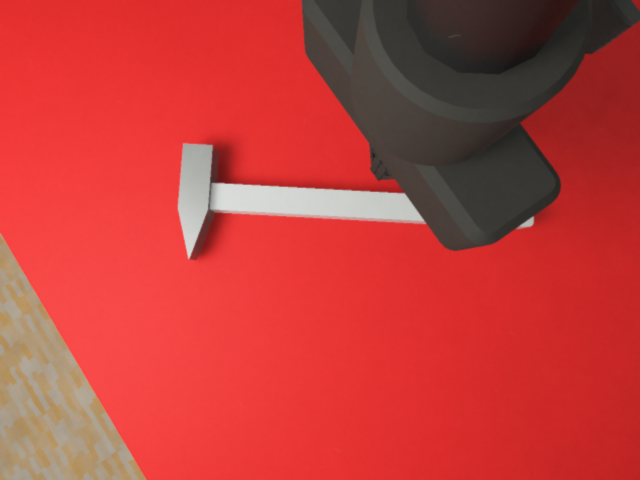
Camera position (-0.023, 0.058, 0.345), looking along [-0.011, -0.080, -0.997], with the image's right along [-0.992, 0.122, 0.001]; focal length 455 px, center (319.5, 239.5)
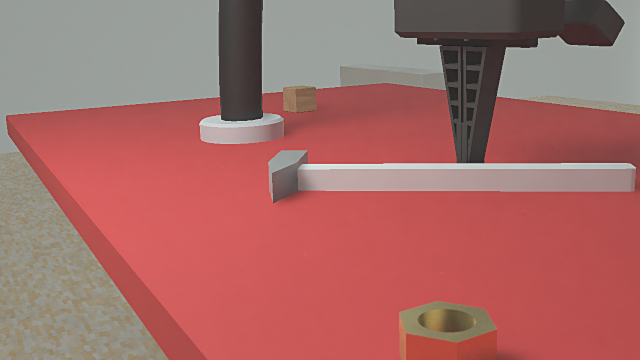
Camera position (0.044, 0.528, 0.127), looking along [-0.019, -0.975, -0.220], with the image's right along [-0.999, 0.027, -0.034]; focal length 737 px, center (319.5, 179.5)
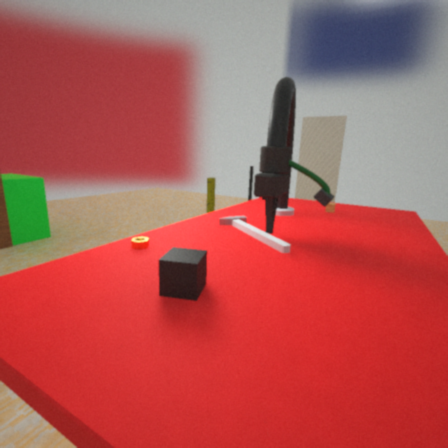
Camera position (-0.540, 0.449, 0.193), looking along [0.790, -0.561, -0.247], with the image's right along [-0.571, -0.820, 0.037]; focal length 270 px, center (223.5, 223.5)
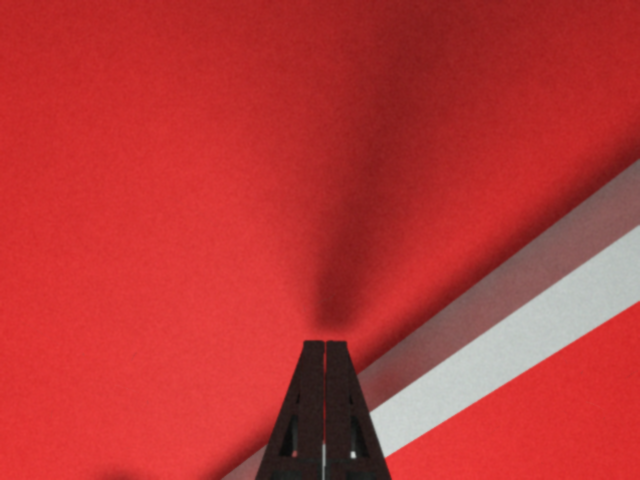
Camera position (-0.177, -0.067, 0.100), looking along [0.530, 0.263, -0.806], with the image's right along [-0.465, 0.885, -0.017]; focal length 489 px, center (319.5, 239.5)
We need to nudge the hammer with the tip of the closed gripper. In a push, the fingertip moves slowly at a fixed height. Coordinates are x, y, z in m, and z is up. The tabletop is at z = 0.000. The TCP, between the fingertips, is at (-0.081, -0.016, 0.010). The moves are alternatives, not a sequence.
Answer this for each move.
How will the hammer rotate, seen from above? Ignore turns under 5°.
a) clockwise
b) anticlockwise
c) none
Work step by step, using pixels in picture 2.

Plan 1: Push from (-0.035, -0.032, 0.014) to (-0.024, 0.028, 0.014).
Center of mass: (313, 173)
Path: (406, 159) to (403, 176)
Looking along the push, its line passes 0.069 m left of the center of mass.
Pushing on the left turns it clockwise.
Answer: a

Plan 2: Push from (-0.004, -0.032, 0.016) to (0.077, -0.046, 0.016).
Center of mass: (313, 173)
Path: (366, 158) to (263, 158)
Looking along the push, its line passes 0.028 m right of the center of mass.
Pushing on the right turns it counterclockwise.
Answer: b

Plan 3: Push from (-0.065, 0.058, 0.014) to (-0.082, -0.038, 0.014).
Center of mass: (313, 173)
Path: (471, 183) to (465, 155)
Looking along the push, its line passes 0.114 m right of the center of mass.
Pushing on the right turns it counterclockwise.
Answer: b
